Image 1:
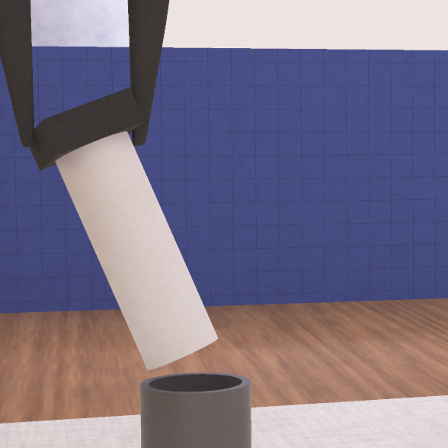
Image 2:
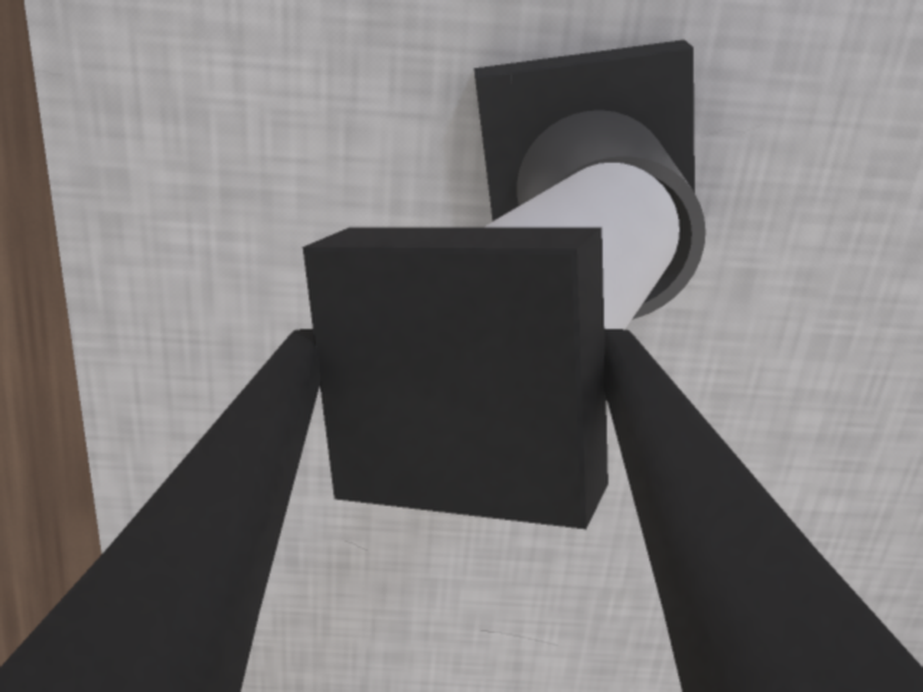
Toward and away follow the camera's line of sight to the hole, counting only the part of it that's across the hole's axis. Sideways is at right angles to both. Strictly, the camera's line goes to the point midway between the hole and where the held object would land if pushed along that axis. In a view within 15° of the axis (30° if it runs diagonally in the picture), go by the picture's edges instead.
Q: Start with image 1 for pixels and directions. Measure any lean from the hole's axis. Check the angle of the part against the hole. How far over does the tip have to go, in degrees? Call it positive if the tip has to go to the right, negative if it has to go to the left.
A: -23°
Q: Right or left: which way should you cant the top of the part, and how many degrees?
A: Right, 23 degrees
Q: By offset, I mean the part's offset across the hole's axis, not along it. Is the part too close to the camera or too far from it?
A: Too far
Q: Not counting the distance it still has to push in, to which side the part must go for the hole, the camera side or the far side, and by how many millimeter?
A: To the camera side, 6.0 mm.
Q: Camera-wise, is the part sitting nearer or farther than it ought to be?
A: farther
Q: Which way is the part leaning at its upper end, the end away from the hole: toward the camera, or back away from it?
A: Back away from it
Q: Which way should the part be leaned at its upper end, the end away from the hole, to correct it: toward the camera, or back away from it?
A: Toward the camera
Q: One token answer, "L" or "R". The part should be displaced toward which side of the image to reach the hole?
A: R
